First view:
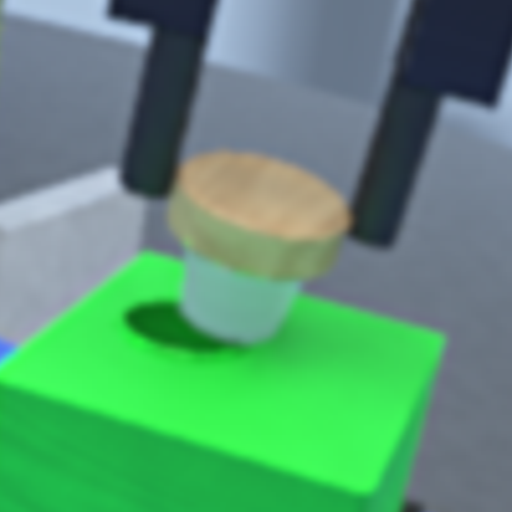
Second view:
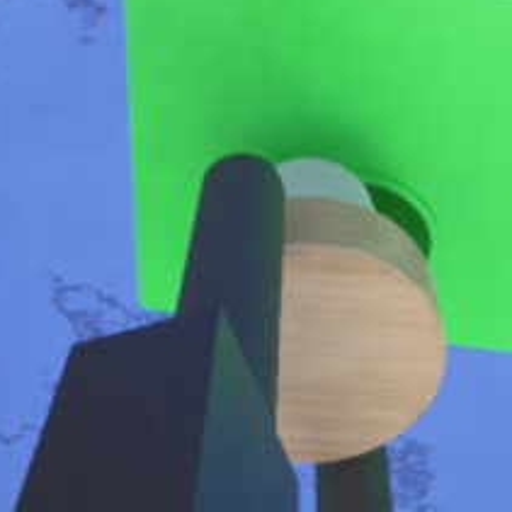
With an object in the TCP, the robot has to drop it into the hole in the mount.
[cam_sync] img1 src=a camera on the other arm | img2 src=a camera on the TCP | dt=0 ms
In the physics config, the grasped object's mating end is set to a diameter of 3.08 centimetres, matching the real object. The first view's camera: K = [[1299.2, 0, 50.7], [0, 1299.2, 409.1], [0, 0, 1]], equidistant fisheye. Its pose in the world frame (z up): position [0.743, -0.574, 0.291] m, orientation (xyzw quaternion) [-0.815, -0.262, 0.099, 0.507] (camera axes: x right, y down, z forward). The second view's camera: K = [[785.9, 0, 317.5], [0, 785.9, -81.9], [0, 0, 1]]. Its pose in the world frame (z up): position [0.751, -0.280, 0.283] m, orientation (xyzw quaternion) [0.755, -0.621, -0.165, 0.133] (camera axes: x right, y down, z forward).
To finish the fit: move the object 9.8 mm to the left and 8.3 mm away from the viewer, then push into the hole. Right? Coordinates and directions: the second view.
Not yet. That move goes the wrong way. Swing the object's rear end 5.2° to the left and 7.1° away from the viewer, pivoting on its leading end. Move the object 9.8 mm to the right and 8.3 mm away from the viewer. Then push it straight in.
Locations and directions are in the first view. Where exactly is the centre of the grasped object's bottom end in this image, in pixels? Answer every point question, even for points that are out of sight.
(229, 314)
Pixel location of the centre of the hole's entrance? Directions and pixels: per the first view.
(184, 325)
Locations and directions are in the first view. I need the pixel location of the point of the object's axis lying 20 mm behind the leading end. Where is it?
(249, 246)
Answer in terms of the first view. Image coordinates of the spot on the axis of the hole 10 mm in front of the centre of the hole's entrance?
(190, 288)
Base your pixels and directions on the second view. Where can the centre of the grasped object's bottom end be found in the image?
(308, 213)
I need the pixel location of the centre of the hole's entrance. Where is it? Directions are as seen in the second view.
(354, 241)
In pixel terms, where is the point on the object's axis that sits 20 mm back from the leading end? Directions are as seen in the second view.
(308, 288)
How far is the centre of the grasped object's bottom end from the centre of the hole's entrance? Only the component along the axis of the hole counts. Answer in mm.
2.1 mm
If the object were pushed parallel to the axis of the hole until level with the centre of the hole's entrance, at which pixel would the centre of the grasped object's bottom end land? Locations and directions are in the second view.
(309, 205)
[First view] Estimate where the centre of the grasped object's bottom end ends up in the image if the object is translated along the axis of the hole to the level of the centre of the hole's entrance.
(228, 321)
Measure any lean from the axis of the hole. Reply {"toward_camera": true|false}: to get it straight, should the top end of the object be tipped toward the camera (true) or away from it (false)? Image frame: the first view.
{"toward_camera": false}
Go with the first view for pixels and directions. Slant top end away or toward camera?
away
